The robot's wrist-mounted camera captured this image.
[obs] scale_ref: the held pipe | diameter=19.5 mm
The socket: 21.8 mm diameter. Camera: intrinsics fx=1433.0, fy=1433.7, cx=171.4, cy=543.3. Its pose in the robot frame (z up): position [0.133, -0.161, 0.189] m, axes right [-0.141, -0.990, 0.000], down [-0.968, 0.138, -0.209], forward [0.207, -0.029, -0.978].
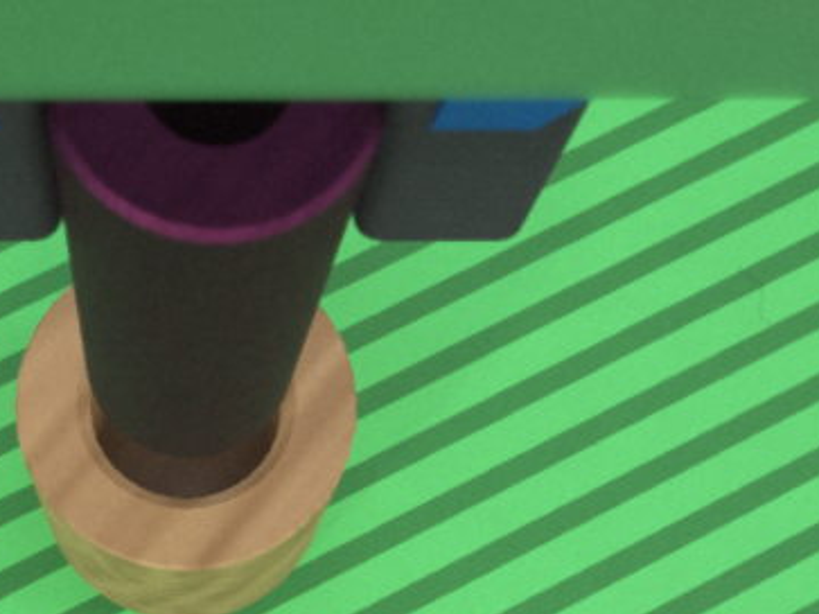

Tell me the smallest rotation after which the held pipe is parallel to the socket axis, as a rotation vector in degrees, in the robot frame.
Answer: [-1, 3, 0]

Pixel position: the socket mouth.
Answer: [186, 401]

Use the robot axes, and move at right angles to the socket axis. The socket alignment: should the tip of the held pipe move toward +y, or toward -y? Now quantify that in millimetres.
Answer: -y, 0.5 mm

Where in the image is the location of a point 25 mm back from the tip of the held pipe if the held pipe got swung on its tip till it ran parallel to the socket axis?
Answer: [193, 246]

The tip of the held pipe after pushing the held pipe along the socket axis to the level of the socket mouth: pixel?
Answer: [186, 436]

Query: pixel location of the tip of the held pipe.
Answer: [189, 356]

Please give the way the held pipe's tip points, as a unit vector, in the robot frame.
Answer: [0.05, 0.01, -1.00]

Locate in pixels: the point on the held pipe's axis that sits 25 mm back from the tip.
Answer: [198, 262]

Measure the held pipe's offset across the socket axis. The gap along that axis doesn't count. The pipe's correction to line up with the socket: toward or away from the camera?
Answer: Away

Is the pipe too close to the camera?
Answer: Yes.

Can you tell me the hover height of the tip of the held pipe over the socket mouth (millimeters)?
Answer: 26.8 mm

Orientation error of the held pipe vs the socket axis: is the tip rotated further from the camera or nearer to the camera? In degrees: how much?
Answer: Further, 3°

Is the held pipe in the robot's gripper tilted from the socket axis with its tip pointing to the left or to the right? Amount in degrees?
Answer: Left, 1°

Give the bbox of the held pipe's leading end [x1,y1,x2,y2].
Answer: [85, 256, 292, 457]

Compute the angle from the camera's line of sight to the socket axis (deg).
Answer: 18°

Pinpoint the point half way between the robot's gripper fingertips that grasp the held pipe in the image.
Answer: [206, 165]

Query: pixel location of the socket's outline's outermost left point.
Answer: [89, 398]
